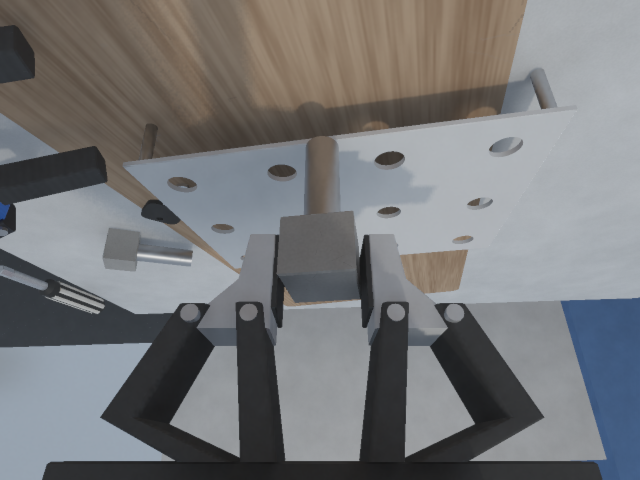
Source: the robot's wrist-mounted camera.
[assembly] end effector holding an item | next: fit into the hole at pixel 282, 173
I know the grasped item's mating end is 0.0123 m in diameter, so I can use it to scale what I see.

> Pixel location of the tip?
(322, 148)
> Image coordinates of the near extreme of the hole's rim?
(281, 164)
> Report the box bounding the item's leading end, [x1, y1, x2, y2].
[305, 136, 338, 159]
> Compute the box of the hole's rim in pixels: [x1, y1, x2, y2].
[267, 164, 296, 181]
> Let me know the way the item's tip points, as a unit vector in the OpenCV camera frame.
[0.00, -0.87, 0.49]
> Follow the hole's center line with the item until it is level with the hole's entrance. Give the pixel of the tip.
(321, 140)
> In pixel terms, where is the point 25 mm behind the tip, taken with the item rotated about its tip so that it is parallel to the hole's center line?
(324, 207)
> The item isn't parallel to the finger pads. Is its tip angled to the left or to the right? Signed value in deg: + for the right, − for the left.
0
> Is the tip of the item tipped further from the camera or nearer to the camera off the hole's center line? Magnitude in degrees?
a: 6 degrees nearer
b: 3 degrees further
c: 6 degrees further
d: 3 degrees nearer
c
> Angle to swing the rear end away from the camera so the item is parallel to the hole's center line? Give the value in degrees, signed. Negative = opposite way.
6
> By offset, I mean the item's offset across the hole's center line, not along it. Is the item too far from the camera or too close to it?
Too close to the camera, by 21.3 mm.
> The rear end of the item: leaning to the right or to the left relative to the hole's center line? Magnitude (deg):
left, 2 degrees
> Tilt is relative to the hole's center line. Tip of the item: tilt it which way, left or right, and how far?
2° to the left
